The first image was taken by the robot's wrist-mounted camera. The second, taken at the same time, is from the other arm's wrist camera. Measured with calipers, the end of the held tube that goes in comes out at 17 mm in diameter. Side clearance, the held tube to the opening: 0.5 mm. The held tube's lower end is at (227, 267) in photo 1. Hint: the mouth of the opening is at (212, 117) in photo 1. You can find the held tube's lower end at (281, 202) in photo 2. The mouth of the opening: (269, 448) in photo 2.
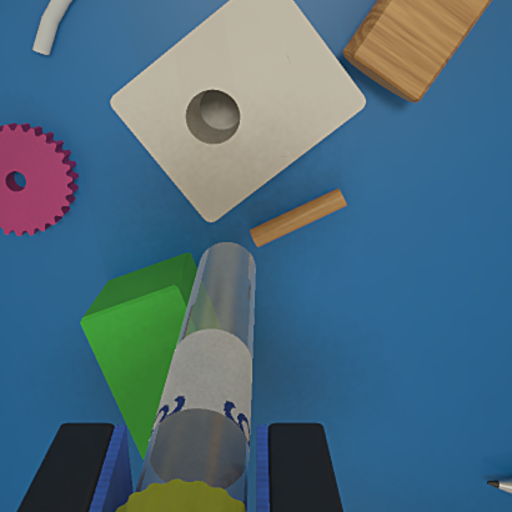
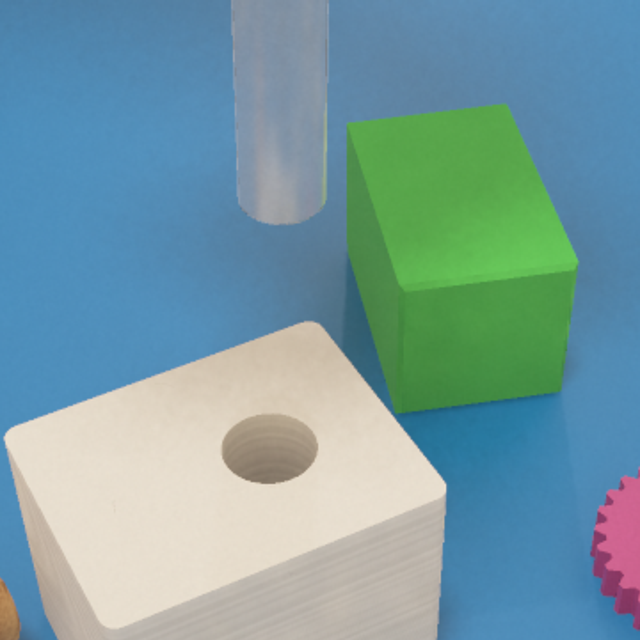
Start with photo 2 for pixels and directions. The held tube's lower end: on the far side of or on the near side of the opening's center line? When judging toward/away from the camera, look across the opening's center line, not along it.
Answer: far side
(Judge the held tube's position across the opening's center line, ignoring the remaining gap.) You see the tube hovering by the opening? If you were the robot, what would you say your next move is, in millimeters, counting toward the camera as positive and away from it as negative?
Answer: +43 mm
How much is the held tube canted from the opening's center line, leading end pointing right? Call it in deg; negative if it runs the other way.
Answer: -1
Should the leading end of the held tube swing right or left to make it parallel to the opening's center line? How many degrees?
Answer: 1° right
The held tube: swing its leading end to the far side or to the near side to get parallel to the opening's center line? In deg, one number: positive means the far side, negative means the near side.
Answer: 3
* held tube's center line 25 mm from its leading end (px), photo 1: (221, 307)
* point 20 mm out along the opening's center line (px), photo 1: (207, 123)
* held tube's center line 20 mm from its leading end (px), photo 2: (281, 111)
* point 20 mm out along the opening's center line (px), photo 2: (265, 369)
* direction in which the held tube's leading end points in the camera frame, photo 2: [0.03, 0.73, 0.68]
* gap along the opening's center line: 23 mm
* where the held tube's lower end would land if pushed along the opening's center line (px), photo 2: (285, 293)
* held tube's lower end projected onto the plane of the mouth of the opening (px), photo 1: (231, 243)
